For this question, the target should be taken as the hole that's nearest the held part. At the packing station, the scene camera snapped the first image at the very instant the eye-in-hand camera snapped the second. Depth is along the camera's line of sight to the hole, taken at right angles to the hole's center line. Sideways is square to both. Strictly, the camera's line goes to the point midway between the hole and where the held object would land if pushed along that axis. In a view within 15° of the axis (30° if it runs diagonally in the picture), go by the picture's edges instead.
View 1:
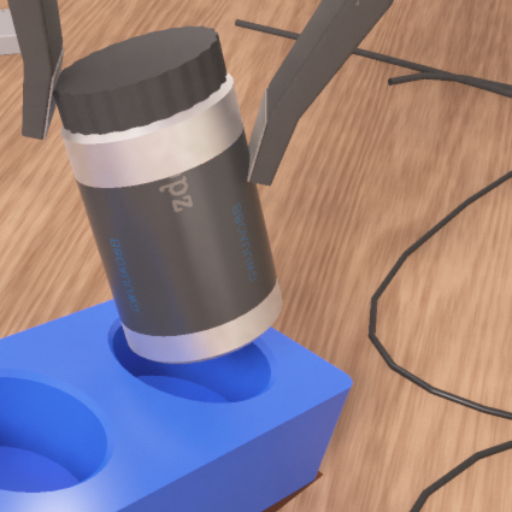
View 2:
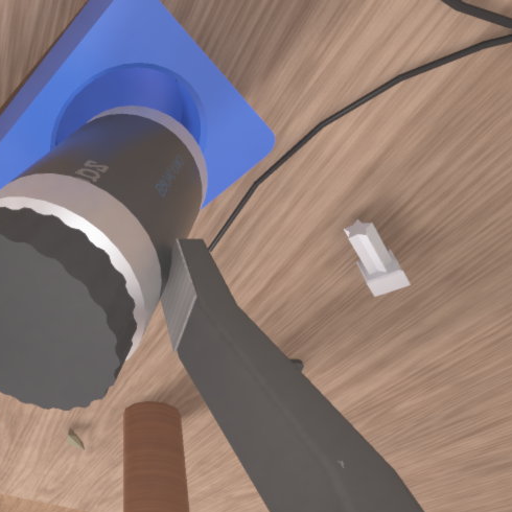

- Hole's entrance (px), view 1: (193, 351)
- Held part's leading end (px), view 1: (204, 323)
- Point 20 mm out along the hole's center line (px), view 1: (206, 301)
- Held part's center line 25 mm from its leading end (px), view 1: (186, 257)
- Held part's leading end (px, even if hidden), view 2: (133, 178)
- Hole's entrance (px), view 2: (127, 147)
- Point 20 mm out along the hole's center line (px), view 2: (136, 169)
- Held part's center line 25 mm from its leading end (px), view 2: (110, 207)
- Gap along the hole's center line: 15 mm
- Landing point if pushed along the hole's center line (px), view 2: (127, 161)
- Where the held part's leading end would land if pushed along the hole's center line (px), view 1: (194, 360)

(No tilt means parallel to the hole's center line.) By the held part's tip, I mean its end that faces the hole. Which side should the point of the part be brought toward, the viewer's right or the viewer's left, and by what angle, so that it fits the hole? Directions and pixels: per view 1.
The viewer's left, 27°

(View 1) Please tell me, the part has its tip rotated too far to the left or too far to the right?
Too far to the right.

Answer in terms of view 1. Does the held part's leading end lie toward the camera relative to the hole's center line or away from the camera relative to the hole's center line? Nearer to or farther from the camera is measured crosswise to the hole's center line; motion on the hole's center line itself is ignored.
Toward

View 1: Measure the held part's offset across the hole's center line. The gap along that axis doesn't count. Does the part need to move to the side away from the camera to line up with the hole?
Yes

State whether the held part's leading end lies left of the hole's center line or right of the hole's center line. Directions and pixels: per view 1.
Right
